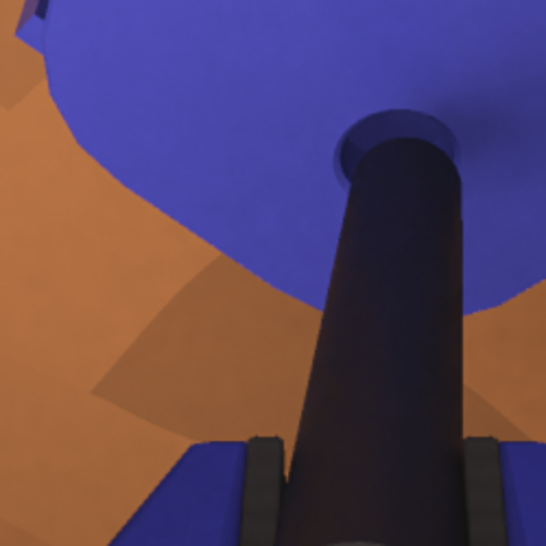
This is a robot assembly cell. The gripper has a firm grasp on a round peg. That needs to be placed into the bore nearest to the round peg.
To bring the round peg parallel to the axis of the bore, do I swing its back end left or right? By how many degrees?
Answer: 4 deg right
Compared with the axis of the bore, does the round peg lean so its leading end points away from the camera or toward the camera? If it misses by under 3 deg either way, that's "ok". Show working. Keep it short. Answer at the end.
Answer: If it were straight, the round peg would be seen about 39° from end-on
It's seen about 19° from end-on
Its back end leans 39 - 19 = 20° toward the camera, so its leading end points away from the camera
=> Away
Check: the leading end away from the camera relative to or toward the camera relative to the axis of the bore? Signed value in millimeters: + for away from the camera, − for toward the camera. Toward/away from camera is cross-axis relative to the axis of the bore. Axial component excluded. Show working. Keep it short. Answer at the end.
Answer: Leading end at (406, 190), bore at (397, 161)
Gap along the axis ≈ 9.2 mm
Pushed straight in, it lands at (401, 125)
Its miss has a component of 35.4 px toward the camera
Scale that way ≈ 9.01 px/mm
Offset = 35.4 / 9.01 = 3.9 mm
=> -3.9
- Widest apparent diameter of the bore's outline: 114 px
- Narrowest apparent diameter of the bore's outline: 91 px
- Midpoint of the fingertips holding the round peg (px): (373, 478)
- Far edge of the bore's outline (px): (400, 205)
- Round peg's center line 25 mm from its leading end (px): (393, 313)
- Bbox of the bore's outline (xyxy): [340, 114, 453, 205]
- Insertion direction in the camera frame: [-0.03, -0.51, 0.86]
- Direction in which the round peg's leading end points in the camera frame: [0.06, -0.19, 0.98]
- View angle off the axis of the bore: 38 deg
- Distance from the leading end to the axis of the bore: 4.0 mm
